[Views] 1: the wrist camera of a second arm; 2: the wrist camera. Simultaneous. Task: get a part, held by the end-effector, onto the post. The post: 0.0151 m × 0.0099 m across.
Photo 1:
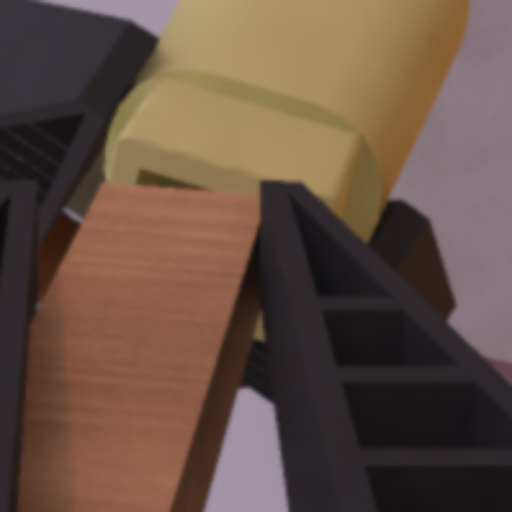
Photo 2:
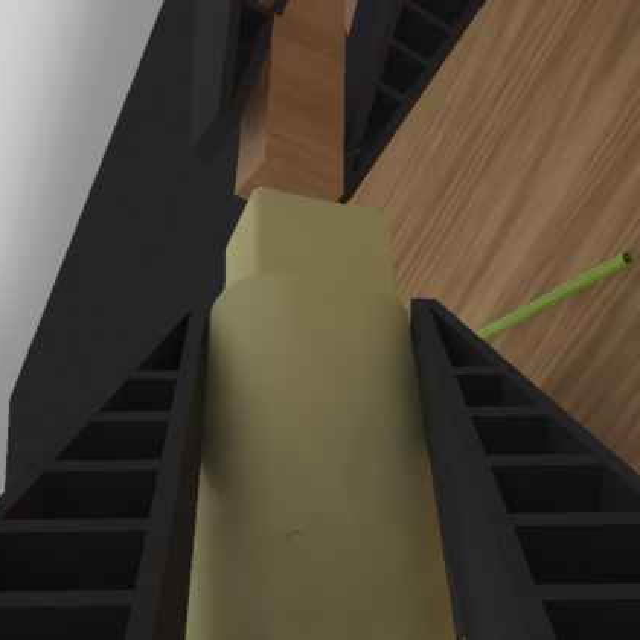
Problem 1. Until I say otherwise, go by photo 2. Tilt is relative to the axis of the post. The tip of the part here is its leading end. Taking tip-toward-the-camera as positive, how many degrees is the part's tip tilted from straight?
2 degrees

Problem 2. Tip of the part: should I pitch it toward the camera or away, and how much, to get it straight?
Away, 2°

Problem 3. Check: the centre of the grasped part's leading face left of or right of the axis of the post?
Right

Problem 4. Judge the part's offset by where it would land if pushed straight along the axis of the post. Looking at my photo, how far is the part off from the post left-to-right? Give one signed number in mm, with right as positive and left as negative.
+3 mm

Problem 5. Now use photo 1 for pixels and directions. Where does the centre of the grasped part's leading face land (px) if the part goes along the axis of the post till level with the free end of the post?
(187, 296)

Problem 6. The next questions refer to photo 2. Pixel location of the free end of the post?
(288, 194)

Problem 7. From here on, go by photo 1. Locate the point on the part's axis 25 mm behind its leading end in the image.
(255, 149)

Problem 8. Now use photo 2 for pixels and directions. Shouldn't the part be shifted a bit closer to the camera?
No

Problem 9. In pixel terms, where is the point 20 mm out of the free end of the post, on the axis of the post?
(284, 288)

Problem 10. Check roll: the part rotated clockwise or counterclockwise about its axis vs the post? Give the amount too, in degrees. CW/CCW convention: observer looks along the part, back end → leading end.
12° counterclockwise

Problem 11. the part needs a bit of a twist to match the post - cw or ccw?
cw

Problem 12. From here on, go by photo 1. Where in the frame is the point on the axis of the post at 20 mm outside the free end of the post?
(214, 158)

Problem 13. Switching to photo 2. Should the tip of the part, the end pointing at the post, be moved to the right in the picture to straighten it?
Yes

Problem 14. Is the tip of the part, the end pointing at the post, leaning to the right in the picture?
No

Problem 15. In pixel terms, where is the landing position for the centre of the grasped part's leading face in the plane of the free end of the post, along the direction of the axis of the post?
(309, 175)

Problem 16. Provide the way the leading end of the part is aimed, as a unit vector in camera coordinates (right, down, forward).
[-0.01, -0.78, 0.63]

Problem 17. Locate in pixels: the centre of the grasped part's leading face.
(306, 232)

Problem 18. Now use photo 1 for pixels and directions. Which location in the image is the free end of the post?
(183, 239)

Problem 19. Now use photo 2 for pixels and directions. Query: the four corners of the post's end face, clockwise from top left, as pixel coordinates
(264, 159), (343, 194), (312, 227), (234, 194)

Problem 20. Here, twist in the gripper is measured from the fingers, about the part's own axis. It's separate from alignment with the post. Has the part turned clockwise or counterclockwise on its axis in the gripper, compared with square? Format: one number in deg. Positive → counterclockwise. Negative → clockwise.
-18

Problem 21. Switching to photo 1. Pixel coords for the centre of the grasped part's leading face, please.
(207, 242)

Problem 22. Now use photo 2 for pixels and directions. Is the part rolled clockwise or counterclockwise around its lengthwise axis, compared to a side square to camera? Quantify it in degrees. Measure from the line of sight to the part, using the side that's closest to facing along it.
20° clockwise

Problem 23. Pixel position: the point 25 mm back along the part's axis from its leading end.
(311, 367)

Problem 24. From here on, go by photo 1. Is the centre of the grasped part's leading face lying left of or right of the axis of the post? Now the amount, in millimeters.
2 mm right

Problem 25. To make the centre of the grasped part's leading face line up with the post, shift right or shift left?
Left
